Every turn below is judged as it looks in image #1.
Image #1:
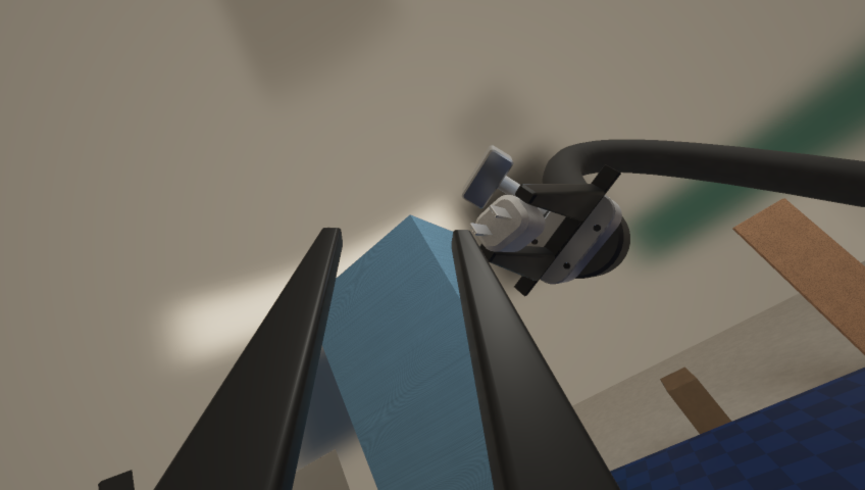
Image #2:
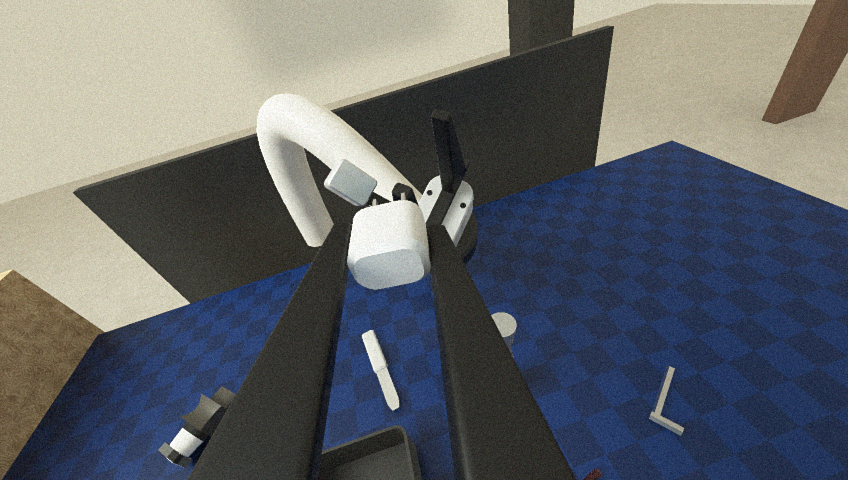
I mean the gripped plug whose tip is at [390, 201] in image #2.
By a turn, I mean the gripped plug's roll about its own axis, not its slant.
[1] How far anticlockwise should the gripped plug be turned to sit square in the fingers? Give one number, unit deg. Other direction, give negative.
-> 17
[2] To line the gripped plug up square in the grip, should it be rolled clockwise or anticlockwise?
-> Anticlockwise
